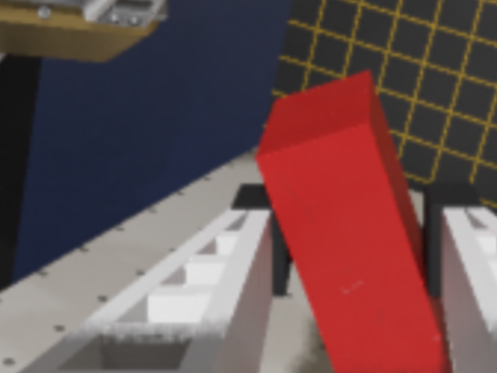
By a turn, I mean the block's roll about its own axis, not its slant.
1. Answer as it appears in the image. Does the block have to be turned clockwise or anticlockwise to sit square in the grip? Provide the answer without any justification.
clockwise
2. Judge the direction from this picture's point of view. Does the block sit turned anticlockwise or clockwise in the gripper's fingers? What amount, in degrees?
anticlockwise, 17.7°
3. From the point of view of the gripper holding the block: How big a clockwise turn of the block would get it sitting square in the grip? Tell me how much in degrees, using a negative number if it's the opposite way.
17.7
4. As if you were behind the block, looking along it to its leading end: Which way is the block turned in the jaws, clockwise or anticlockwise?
anticlockwise
